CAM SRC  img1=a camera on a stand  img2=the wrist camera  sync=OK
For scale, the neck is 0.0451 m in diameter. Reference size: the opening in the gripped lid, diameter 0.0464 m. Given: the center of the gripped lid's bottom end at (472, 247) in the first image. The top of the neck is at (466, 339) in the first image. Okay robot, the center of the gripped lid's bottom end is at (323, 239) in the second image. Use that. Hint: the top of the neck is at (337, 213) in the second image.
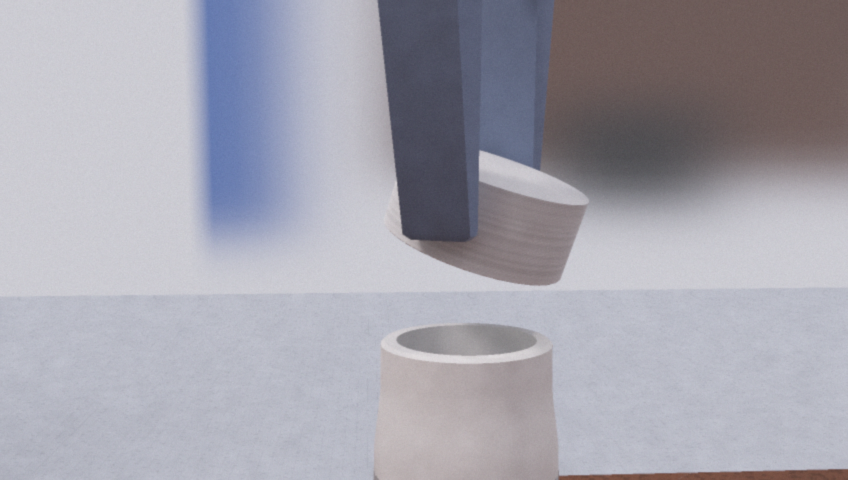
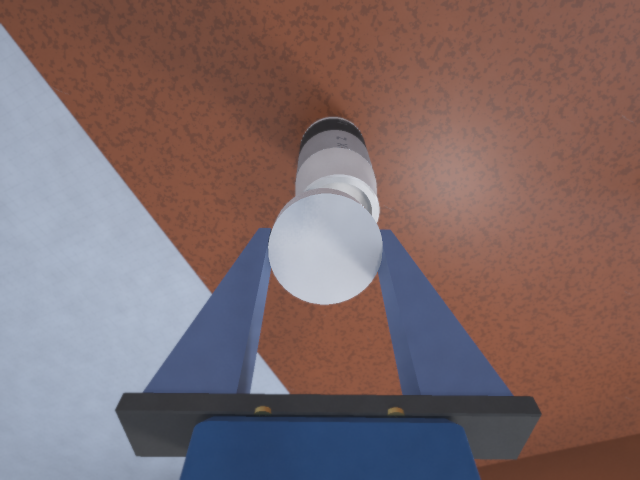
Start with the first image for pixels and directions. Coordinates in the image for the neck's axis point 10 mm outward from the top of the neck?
(466, 301)

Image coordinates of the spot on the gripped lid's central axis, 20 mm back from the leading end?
(496, 177)

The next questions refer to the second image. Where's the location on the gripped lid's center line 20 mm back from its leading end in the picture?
(325, 249)

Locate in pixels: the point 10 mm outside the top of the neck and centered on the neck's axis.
(338, 223)

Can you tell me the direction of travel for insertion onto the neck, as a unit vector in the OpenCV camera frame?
[0.00, -0.55, 0.84]

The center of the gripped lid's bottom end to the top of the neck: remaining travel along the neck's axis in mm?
23.5 mm

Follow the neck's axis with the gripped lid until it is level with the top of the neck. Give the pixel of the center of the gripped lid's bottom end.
(323, 215)

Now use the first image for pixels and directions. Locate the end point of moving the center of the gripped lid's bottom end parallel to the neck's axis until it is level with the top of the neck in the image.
(471, 333)

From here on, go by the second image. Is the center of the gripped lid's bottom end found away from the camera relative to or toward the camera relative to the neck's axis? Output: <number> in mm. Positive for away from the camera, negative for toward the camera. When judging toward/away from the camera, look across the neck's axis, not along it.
0.5

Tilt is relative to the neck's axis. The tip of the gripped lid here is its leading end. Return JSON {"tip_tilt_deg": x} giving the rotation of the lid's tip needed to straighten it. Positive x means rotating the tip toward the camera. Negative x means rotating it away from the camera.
{"tip_tilt_deg": 19}

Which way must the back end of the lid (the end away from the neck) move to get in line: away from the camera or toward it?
Away from the camera

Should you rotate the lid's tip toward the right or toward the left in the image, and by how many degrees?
Toward the right, 3°

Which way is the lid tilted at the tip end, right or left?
Left

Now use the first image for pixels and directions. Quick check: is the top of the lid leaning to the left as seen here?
No.

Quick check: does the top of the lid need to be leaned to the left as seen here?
Yes.

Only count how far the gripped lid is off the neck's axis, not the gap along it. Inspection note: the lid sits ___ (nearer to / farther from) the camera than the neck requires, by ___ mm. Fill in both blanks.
Farther from, 7.7 mm
